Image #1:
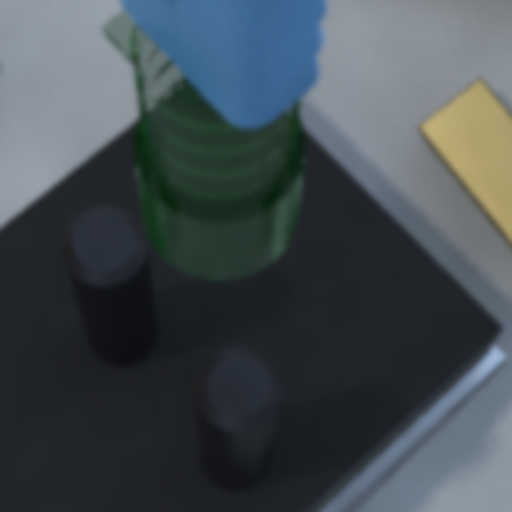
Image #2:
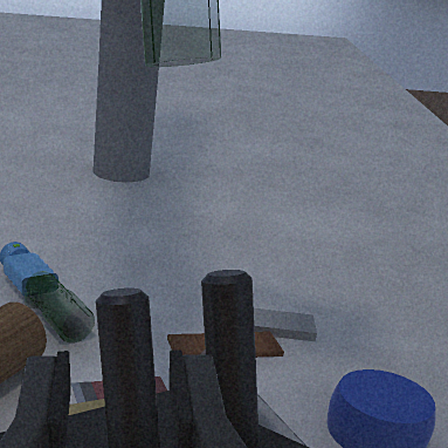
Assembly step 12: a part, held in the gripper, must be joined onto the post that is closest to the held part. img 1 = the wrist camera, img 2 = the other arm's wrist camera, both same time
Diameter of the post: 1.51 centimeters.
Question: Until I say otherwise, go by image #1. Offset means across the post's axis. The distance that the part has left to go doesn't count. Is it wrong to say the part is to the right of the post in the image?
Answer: Yes
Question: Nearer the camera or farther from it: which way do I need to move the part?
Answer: Nearer the camera.
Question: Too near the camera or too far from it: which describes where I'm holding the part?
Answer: Too far from it.
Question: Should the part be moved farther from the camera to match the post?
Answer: No
